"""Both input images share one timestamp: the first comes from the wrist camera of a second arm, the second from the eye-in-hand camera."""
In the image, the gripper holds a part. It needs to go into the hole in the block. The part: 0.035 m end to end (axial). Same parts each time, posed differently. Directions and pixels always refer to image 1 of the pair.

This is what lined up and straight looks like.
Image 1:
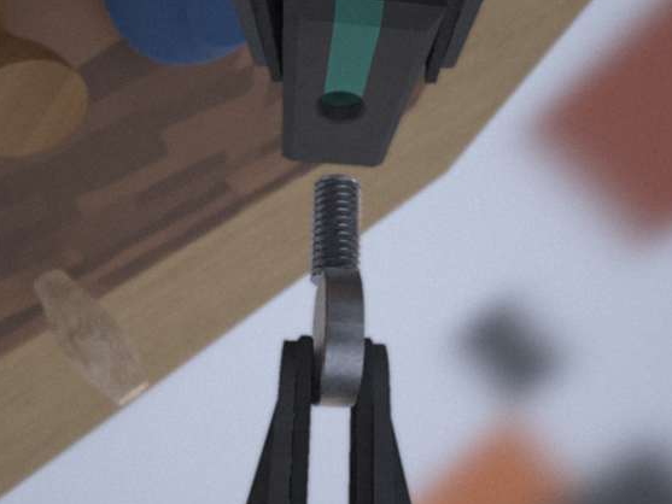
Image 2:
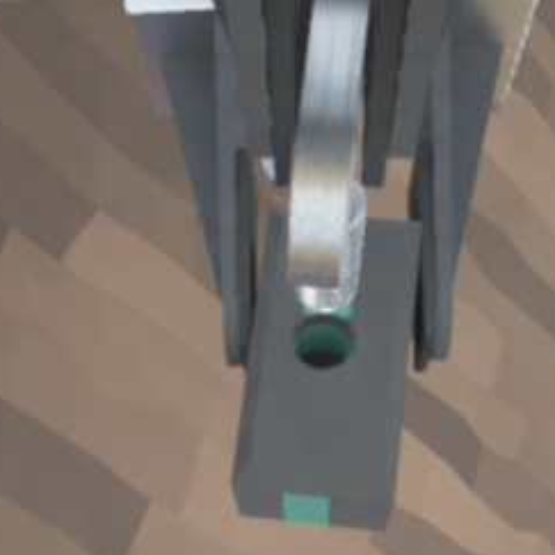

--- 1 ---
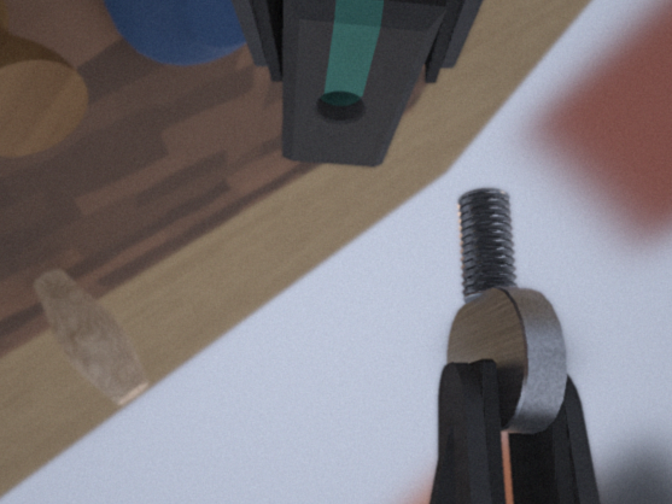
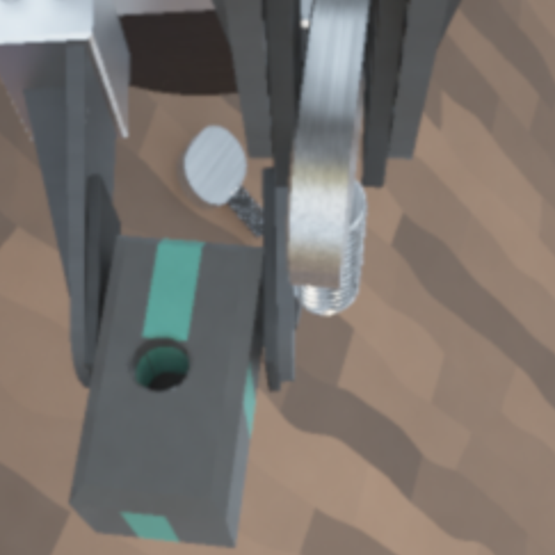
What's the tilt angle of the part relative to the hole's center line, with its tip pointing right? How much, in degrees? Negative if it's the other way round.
0
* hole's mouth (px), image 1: [339, 108]
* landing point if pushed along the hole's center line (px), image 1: [476, 105]
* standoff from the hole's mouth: 17 mm

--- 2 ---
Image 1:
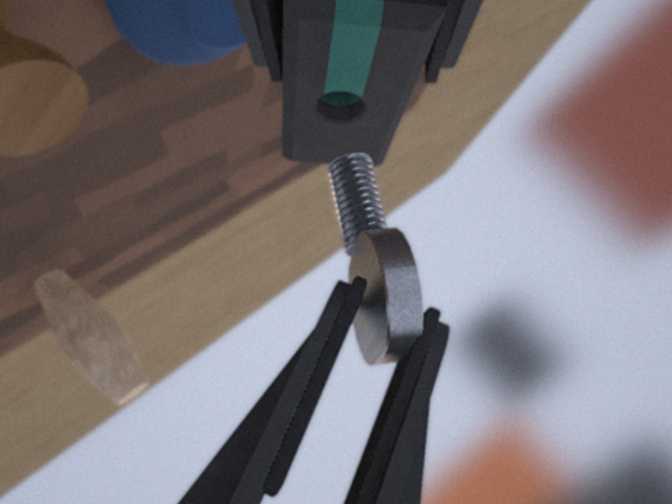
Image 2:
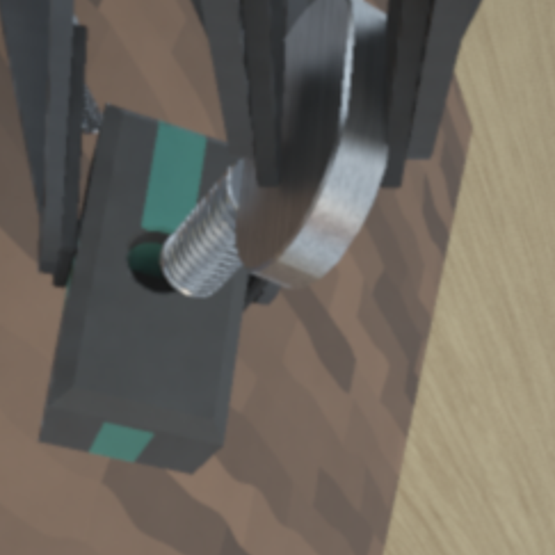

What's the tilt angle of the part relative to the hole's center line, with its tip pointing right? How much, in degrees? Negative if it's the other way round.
-12
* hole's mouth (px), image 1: [339, 108]
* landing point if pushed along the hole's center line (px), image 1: [350, 124]
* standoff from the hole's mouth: 8 mm

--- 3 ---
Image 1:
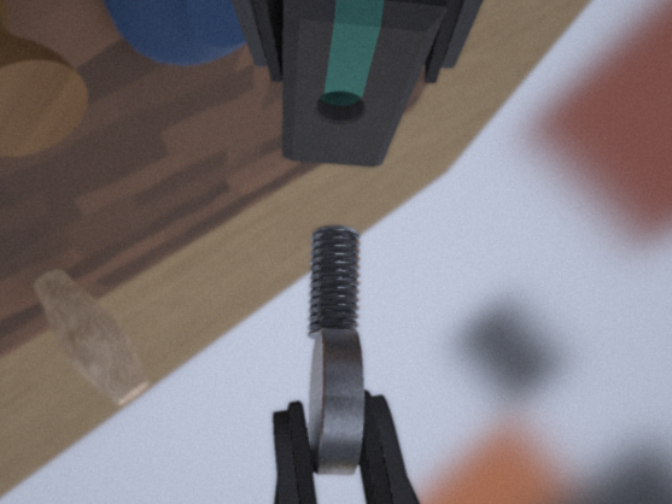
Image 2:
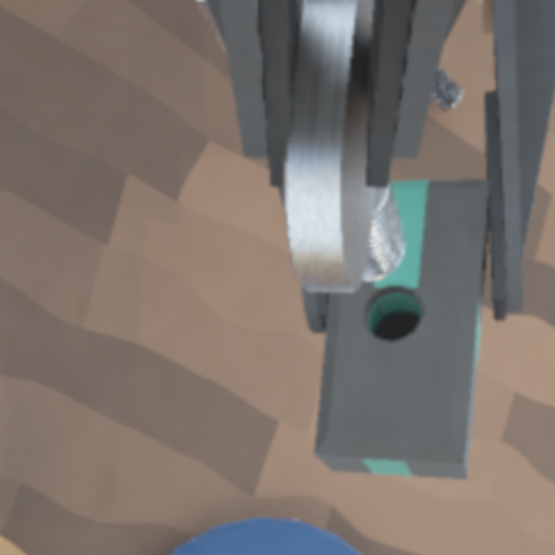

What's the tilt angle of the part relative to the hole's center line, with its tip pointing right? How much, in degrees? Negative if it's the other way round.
0
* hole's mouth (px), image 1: [339, 108]
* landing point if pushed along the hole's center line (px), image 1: [339, 108]
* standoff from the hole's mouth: 23 mm
